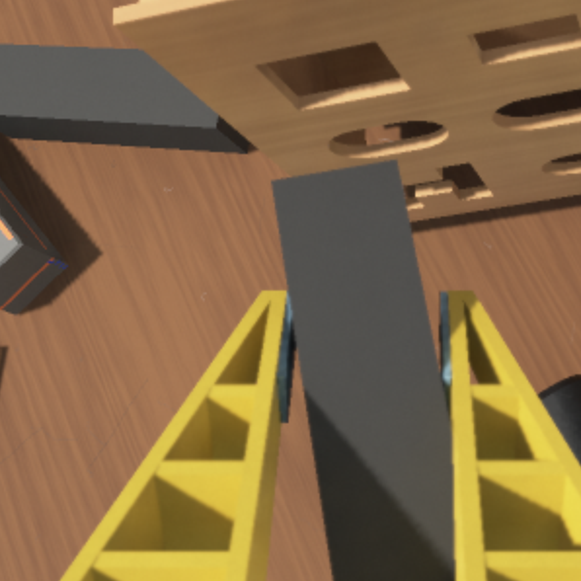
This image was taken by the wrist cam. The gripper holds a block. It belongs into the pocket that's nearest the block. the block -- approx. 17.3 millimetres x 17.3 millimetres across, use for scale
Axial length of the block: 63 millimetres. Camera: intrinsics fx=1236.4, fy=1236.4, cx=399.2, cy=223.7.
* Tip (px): (338, 196)
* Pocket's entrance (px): (334, 77)
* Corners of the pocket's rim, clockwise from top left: (254, 65), (375, 41), (410, 89), (298, 110)
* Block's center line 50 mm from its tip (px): (401, 550)
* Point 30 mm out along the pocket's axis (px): (348, 272)
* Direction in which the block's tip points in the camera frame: [-0.18, -0.90, 0.40]
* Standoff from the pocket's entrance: 19 mm
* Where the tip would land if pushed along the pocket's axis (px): (329, 73)
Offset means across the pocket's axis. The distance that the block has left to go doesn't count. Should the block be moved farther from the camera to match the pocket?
Yes
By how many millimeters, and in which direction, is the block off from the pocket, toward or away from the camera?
2 mm toward the camera
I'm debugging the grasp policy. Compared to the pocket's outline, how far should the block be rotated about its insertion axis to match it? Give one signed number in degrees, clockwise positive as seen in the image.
-16°
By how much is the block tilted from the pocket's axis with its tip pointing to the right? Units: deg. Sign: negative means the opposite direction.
-6
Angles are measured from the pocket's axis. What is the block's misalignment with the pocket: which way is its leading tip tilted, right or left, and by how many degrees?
Left, 6 degrees
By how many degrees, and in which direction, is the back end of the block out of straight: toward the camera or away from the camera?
6°, toward the camera
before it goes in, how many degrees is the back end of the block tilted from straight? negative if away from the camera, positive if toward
+6°
